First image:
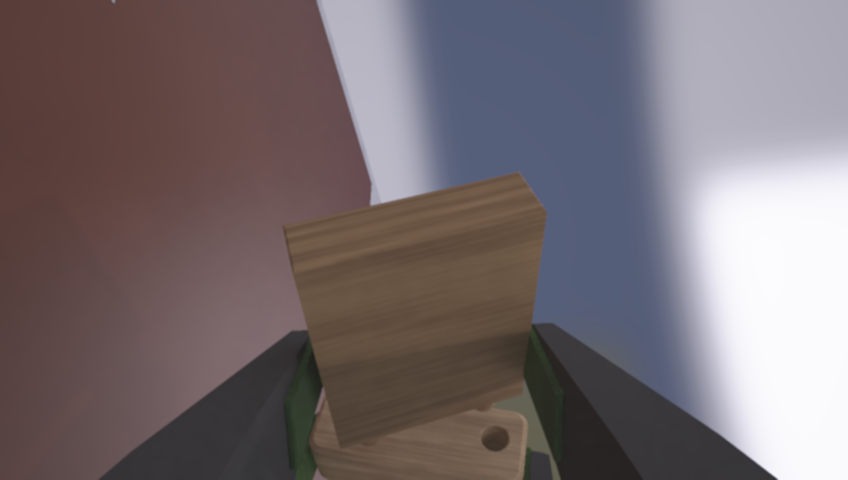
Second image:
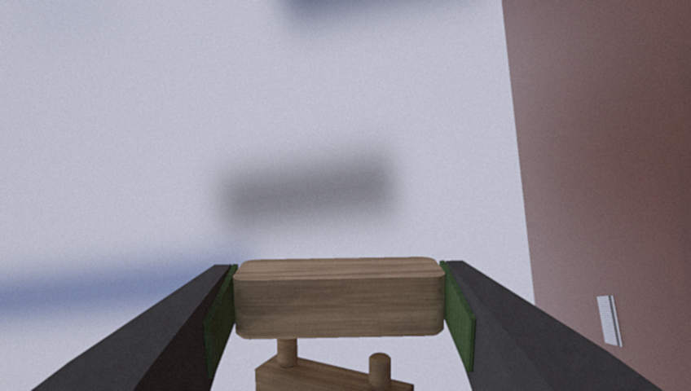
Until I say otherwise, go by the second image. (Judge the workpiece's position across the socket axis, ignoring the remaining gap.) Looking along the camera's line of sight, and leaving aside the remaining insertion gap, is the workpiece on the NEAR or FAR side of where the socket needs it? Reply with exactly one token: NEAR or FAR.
NEAR

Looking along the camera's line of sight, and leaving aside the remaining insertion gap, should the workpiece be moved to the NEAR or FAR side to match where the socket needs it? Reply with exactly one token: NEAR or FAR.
FAR

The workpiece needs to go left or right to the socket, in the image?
Left

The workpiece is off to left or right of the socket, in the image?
Right

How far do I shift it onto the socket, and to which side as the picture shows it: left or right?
2.1 mm to the left
